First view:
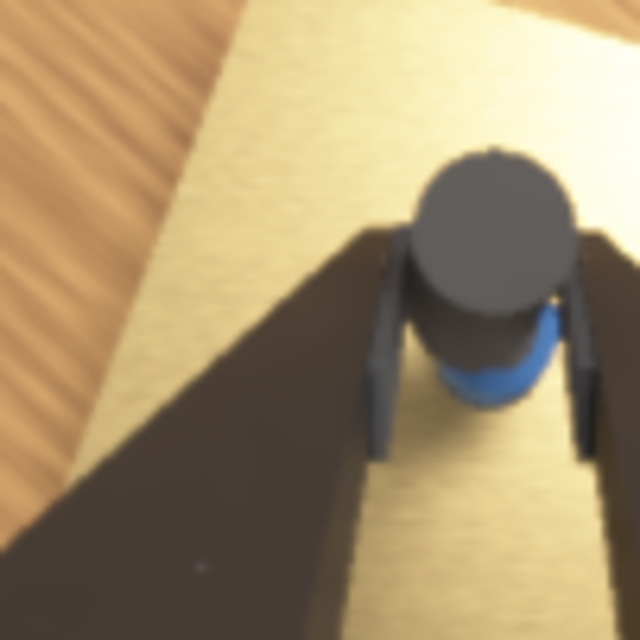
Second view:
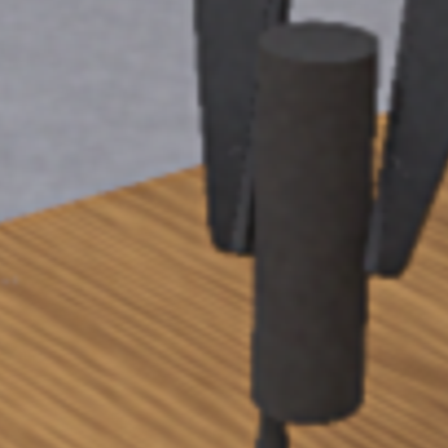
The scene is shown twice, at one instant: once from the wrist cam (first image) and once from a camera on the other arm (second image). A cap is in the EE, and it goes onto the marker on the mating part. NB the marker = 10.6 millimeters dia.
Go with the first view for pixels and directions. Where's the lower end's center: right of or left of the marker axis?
left

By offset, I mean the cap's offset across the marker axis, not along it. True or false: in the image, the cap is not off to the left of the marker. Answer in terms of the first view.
False

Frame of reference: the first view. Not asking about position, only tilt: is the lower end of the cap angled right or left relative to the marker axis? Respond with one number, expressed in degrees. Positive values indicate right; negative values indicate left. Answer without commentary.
-1.1

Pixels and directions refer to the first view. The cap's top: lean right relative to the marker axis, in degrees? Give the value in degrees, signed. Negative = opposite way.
1.1

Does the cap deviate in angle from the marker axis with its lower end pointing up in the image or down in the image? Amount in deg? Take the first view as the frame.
down, 0.7°
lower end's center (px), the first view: (471, 308)
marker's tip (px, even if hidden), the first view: (506, 302)
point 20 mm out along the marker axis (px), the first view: (515, 275)
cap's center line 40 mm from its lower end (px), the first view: (491, 245)
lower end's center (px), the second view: (306, 399)
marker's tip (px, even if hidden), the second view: (274, 399)
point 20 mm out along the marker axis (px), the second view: (282, 255)
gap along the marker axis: 0.3 mm
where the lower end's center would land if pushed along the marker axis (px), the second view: (306, 401)
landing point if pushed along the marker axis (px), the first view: (471, 309)

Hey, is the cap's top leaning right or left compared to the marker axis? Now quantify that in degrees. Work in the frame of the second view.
left, 1.2°
